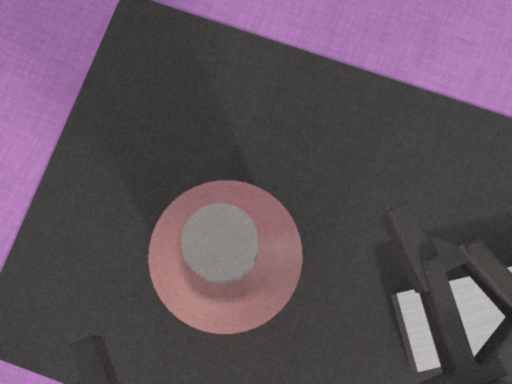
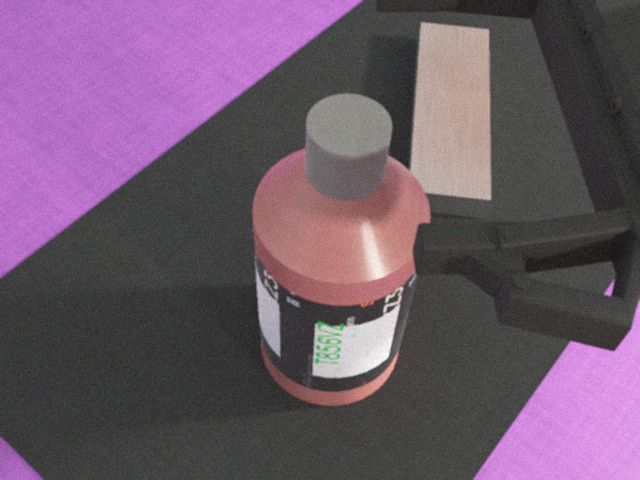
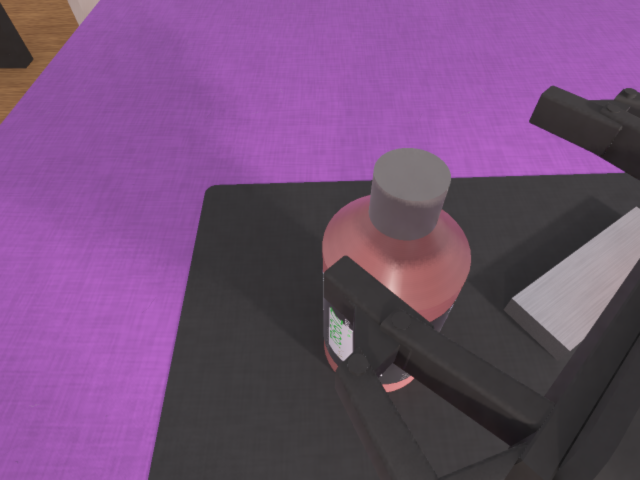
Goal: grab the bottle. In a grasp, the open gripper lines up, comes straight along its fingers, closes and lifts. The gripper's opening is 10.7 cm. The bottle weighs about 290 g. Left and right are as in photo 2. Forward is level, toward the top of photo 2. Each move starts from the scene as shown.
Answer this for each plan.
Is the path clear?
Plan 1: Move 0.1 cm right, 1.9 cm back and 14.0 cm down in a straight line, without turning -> No.
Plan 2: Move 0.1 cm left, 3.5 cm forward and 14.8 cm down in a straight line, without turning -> No.
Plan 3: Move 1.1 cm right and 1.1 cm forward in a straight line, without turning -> Yes.
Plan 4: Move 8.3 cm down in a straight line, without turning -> Yes.
